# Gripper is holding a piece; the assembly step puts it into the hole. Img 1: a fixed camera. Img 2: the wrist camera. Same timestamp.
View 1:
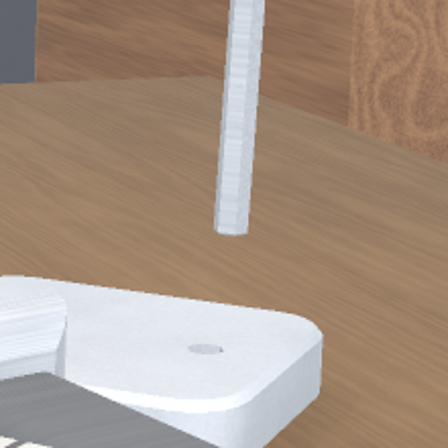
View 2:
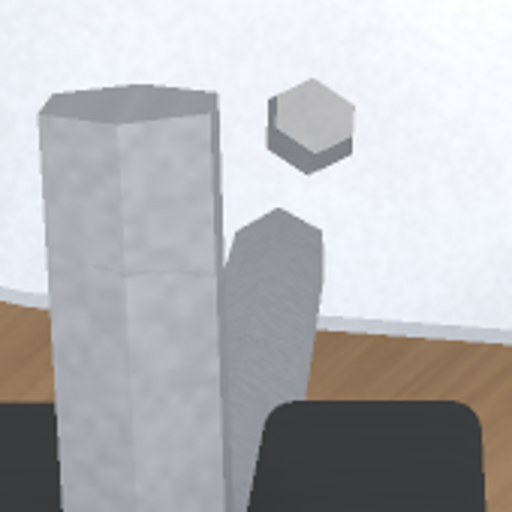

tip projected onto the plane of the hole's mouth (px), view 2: [307, 177]
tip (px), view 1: [230, 232]
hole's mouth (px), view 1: [205, 349]
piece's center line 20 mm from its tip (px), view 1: [238, 118]
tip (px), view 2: [280, 254]
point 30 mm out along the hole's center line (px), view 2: [270, 231]

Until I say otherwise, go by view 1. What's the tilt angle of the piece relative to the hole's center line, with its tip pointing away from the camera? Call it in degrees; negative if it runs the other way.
-1

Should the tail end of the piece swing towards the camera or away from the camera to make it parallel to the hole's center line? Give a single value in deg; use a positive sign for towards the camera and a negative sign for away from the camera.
1
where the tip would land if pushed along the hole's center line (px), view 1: [224, 351]

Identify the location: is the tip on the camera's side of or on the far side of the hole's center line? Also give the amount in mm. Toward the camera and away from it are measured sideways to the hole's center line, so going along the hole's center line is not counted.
1.2 mm to the camera's side
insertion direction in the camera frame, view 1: [-0.04, 0.99, 0.17]
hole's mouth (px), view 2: [310, 127]
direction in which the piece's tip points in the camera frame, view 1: [-0.07, 0.99, 0.15]
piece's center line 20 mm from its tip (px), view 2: [257, 355]

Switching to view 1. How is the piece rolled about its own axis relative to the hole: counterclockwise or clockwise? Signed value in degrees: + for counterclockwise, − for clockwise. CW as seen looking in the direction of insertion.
4

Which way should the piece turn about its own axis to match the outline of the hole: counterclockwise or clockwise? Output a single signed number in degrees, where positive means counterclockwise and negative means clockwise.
-4

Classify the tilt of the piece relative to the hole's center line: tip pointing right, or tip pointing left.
left
